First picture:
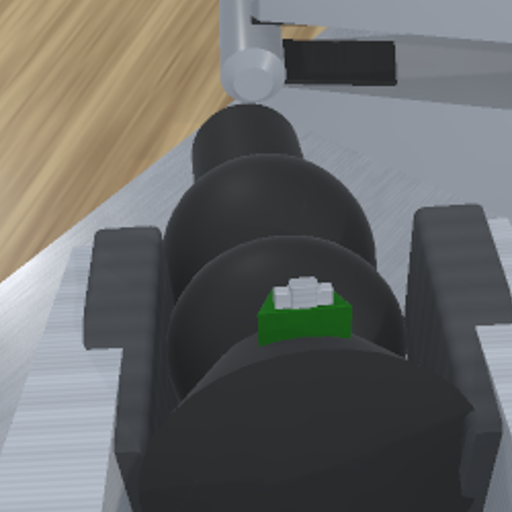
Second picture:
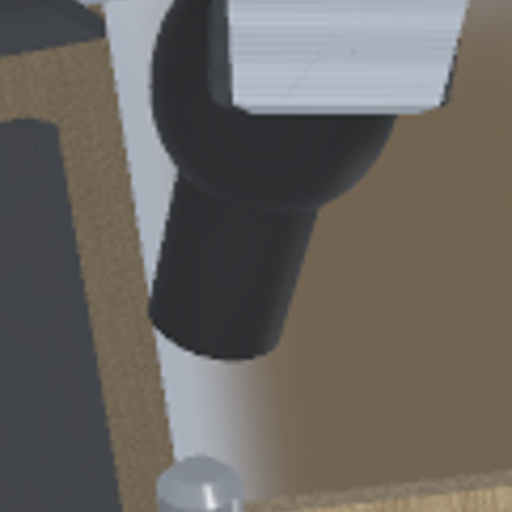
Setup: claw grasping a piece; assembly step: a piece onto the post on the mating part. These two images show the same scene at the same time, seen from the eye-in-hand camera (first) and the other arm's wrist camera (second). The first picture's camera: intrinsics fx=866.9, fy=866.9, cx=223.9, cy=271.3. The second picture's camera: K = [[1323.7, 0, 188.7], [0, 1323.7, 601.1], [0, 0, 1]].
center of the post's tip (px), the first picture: x=253, y=84
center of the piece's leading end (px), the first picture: x=245, y=152
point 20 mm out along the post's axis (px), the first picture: x=258, y=174
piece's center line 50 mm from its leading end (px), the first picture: x=299, y=416
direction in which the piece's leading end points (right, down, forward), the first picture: [-0.07, -0.57, 0.82]
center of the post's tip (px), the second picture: x=199, y=470
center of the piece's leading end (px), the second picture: x=214, y=322
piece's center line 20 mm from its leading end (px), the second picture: x=259, y=145
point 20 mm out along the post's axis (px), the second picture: x=195, y=311
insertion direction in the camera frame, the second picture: [0.03, 0.76, 0.65]
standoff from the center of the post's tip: 17.8 mm
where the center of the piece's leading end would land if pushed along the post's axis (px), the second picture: x=216, y=461
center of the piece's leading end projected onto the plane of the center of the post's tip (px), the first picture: x=241, y=74

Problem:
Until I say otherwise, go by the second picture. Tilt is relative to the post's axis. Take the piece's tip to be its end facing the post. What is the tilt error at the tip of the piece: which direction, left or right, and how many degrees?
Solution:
Left, 13°

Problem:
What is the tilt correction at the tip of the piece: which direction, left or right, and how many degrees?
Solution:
Right, 13°

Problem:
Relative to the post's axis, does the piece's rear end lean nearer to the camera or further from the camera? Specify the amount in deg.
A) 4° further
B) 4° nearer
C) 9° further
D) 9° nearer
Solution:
B

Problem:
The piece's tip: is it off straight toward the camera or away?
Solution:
Away, by 4°.

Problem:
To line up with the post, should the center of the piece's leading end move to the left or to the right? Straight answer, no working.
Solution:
left

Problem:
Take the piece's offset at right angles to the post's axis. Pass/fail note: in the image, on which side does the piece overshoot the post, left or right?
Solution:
Right

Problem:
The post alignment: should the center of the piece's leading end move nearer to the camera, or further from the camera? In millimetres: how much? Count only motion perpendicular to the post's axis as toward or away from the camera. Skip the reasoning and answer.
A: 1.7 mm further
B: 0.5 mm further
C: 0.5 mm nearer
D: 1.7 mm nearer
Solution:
D

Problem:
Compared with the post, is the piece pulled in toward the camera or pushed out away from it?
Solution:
Pushed out
